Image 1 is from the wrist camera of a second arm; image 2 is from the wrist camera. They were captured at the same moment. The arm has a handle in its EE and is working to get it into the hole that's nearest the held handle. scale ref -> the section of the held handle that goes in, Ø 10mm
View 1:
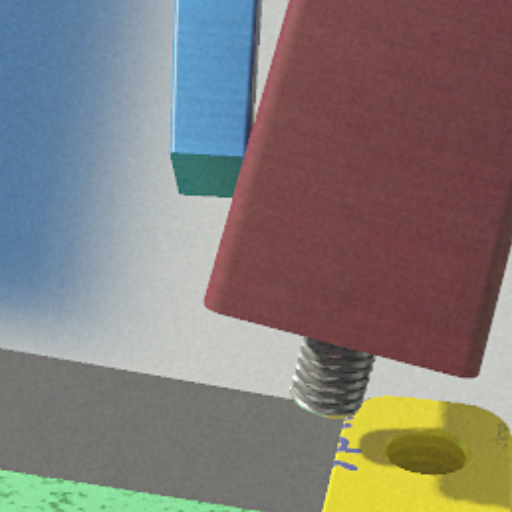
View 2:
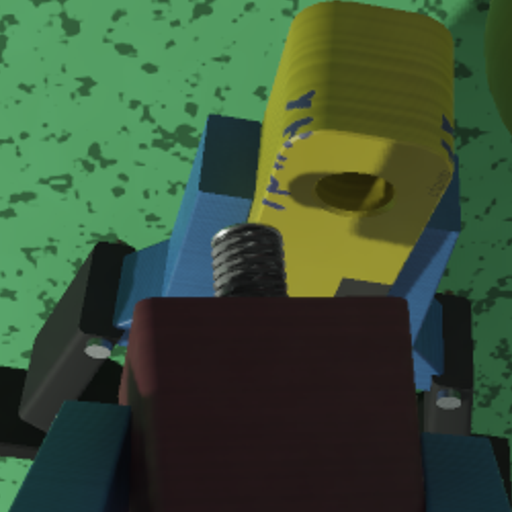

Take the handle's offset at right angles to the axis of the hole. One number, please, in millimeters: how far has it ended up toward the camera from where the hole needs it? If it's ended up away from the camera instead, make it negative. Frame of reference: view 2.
-0.8 mm
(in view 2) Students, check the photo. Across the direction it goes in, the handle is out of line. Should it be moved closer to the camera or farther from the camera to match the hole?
Closer
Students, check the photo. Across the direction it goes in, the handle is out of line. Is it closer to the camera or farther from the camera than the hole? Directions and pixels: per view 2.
Farther
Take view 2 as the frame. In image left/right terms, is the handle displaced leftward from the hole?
Yes
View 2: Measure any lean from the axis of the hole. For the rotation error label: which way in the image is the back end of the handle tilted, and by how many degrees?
Right, 9°
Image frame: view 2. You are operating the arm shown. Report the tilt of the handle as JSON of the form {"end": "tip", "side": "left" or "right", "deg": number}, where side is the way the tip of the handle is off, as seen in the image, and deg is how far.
{"end": "tip", "side": "left", "deg": 9}
